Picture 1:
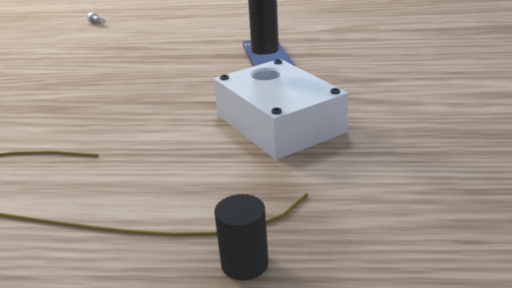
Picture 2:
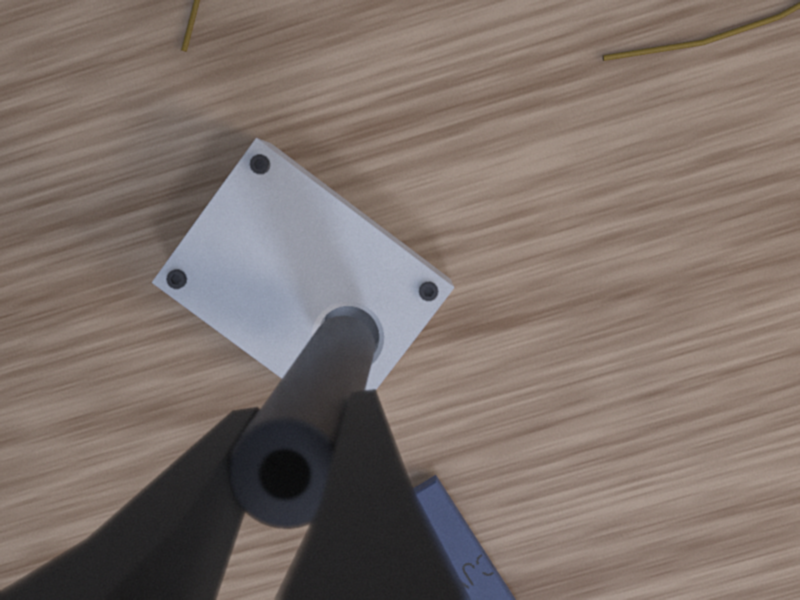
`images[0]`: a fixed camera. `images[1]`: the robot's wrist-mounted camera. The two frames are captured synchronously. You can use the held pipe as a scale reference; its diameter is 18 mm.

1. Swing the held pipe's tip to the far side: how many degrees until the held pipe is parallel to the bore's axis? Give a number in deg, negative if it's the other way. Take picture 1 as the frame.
0
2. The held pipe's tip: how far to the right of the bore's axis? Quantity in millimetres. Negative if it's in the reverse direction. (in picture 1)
0
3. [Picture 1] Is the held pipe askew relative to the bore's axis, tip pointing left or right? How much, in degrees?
0°
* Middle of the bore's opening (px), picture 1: (266, 73)
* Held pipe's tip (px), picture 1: (265, 49)
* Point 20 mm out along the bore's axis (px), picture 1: (264, 44)
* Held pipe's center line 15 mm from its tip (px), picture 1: (263, 27)
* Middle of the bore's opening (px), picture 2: (347, 337)
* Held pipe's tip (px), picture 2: (343, 346)
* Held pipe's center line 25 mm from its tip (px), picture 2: (335, 363)
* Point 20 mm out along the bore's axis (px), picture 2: (342, 349)
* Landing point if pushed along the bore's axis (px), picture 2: (347, 337)
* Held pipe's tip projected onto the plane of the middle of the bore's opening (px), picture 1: (266, 73)
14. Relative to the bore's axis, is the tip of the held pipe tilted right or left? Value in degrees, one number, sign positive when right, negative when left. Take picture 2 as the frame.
0
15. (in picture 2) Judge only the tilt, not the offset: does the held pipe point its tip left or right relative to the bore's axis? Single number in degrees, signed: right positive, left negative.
0
